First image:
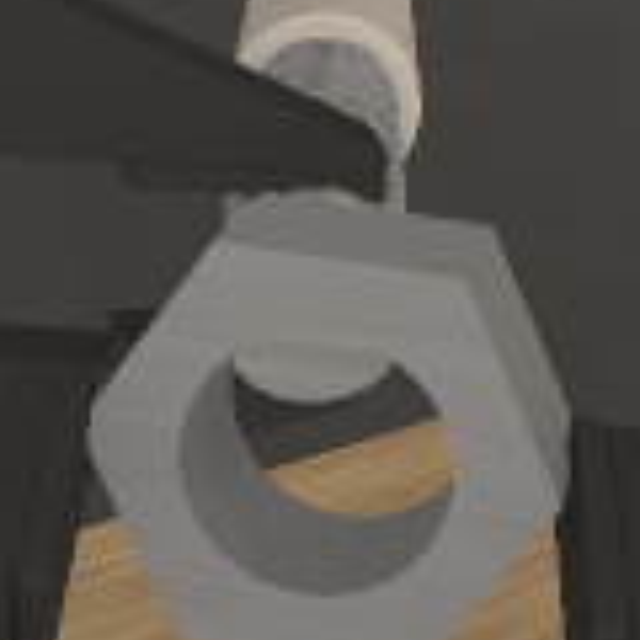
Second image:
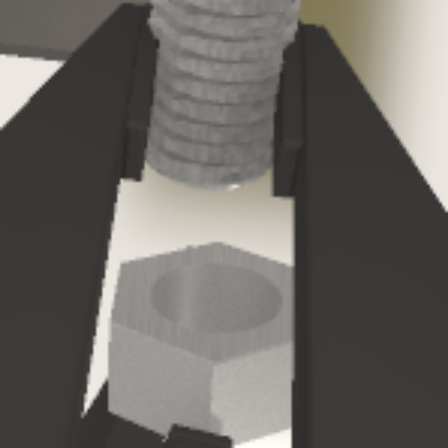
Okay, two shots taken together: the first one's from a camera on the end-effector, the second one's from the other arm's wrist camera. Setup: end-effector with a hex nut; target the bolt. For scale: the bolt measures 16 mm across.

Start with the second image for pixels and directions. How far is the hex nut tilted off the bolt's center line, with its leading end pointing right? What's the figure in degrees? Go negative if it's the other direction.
-4

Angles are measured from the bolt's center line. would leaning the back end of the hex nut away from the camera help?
yes

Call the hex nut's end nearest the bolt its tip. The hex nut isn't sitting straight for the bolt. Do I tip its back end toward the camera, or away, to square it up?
Away

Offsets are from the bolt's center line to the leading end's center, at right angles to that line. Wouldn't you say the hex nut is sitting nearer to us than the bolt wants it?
No
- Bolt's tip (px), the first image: [310, 313]
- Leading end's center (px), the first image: [355, 396]
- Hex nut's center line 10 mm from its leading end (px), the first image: [326, 447]
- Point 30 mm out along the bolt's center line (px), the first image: [300, 481]
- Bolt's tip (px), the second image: [206, 150]
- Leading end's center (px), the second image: [216, 296]
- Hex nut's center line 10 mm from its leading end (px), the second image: [212, 361]
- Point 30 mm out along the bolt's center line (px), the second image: [180, 341]
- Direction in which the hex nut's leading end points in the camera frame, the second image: [0.05, -0.96, -0.28]
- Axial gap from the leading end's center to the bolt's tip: 24 mm
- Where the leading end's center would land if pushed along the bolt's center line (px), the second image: [240, 138]
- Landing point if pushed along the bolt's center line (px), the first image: [356, 270]

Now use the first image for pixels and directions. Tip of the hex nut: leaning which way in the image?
Right

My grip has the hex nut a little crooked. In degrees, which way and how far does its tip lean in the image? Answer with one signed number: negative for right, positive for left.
-10°

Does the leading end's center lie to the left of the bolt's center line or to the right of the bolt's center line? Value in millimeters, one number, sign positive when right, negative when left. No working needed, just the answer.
3

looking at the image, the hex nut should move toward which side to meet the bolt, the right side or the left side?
the left side
